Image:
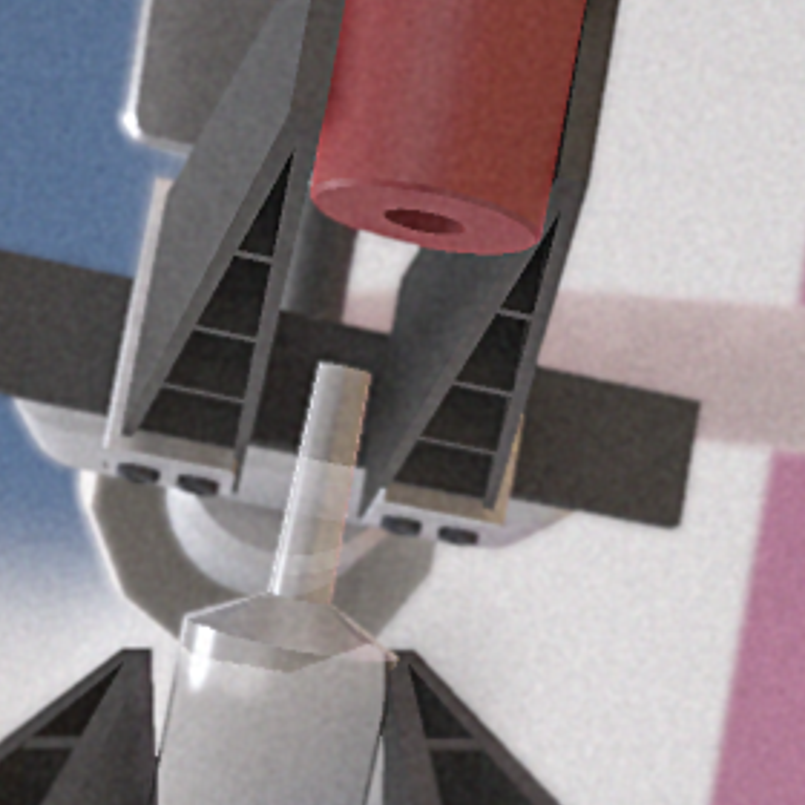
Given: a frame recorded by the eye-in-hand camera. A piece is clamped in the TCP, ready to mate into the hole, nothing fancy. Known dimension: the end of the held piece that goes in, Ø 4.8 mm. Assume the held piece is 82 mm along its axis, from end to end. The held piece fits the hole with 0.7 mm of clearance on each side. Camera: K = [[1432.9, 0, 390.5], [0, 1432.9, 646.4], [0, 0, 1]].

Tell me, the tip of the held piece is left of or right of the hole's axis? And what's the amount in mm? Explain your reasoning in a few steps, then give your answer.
Tip at (345, 368), hole at (424, 222)
Gap along the axis ≈ 11.4 mm
Pushed straight in, it lands at (373, 214)
Its miss has a component of 51.9 px left
Scale that way ≈ 13.65 px/mm
Offset = 51.9 / 13.65 = 3.8 mm
=> 3.8 mm left

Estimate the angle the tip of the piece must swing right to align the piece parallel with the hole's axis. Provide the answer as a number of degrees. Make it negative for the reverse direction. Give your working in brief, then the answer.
Tip at (345, 368)
30 mm back along its center line: (267, 759)
If it were straight, that would be at (273, 764)
The difference has a component of 7.3 px left
At about 13.24 px/mm, that's 7.3 / 13.24 = 0.6 mm
Its rear end leans asin(0.6 / 30) = 1° that way, so its tip points right
=> -1

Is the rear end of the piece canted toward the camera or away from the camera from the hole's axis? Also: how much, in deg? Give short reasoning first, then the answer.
Tip at (345, 368)
30 mm back along its center line: (267, 759)
If it were straight, that would be at (273, 764)
The difference has a component of 3.2 px away from the camera
At about 1.98 px/mm, that's 3.2 / 1.98 = 1.6 mm
Its rear end leans asin(1.6 / 30) = 3° that way, so its tip points toward the camera
=> 3 degrees away
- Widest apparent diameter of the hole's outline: 84 px
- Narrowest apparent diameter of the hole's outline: 20 px
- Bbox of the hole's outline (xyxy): [383, 209, 466, 234]
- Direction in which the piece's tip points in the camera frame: [0.20, -0.97, -0.11]
